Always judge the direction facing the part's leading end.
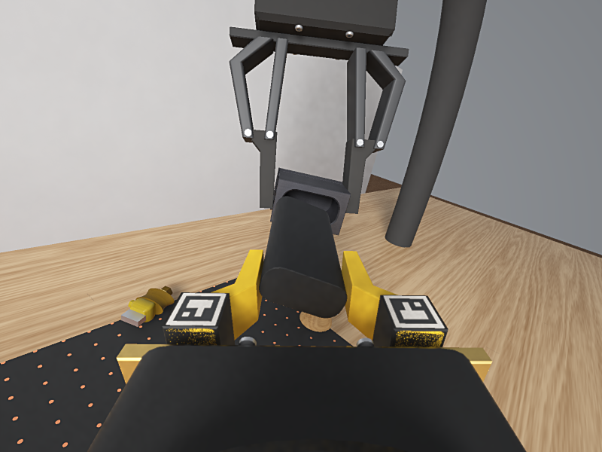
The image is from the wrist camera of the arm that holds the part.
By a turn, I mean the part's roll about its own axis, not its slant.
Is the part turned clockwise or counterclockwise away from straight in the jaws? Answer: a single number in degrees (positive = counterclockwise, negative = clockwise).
22
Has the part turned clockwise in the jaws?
no
